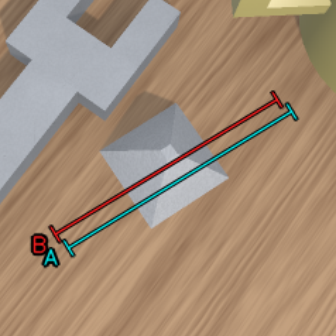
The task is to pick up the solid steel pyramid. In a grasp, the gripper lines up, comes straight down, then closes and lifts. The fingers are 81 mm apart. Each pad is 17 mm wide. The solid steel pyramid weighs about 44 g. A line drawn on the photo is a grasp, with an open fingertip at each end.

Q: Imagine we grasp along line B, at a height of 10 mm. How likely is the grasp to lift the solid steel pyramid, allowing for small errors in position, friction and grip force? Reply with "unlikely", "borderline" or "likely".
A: unlikely
